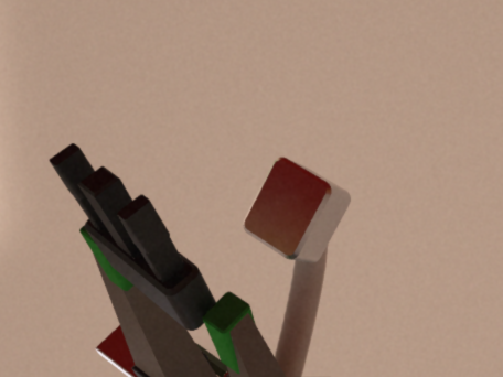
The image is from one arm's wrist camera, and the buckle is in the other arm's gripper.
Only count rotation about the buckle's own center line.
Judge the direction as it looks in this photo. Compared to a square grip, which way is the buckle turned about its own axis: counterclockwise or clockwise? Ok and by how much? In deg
clockwise, 5°
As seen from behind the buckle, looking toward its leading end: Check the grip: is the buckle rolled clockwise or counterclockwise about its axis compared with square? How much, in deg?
counterclockwise, 5°
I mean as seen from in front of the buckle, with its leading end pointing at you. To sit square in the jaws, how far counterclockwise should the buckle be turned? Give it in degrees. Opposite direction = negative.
+5
